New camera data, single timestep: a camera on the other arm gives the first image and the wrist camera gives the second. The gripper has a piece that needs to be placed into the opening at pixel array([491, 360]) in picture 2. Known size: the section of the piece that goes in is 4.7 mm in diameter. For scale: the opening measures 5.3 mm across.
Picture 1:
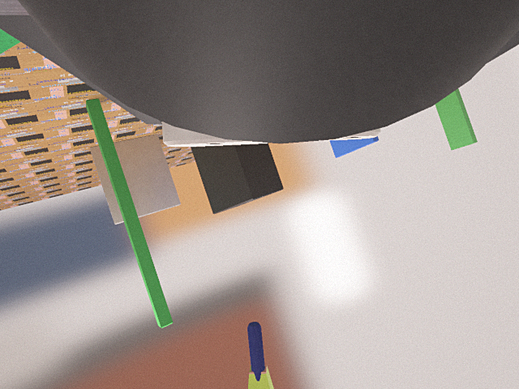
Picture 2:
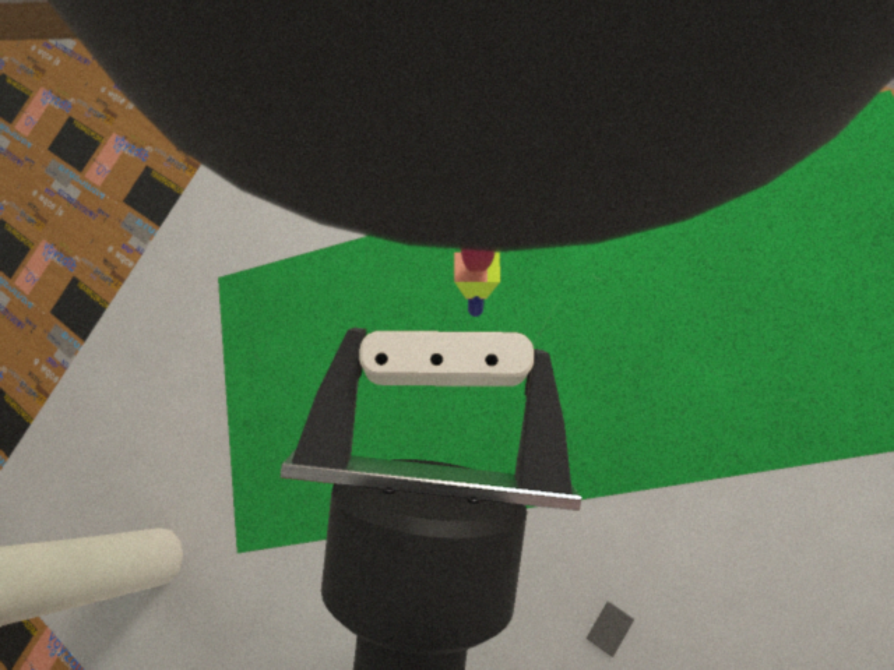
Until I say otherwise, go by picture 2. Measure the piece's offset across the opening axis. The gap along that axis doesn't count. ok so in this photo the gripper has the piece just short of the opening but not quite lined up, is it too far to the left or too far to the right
too far to the left

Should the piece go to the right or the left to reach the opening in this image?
The right

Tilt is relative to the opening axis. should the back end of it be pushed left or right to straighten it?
right

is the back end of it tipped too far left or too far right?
left

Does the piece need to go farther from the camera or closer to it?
Farther from the camera, by 3.2 mm.

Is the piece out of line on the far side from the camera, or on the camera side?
On the camera side, 3.2 mm.

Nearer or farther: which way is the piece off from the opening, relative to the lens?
Nearer
